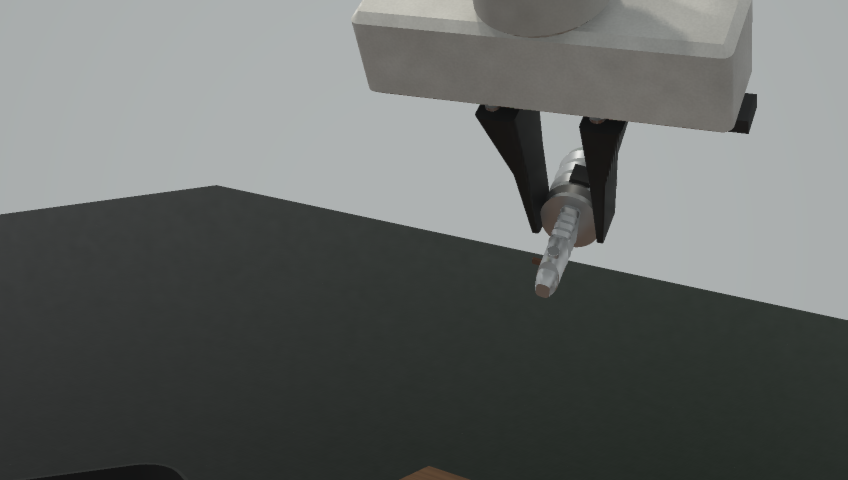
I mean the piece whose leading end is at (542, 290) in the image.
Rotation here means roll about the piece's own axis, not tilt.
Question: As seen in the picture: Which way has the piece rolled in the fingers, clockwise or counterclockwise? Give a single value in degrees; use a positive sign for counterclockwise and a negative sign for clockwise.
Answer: -11

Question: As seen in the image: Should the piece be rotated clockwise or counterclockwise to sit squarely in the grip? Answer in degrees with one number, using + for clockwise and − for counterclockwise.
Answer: -11

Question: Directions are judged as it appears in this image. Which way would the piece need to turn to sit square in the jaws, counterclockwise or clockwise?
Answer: counterclockwise

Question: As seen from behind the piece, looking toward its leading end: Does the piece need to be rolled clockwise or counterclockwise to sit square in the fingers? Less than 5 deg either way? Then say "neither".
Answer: clockwise
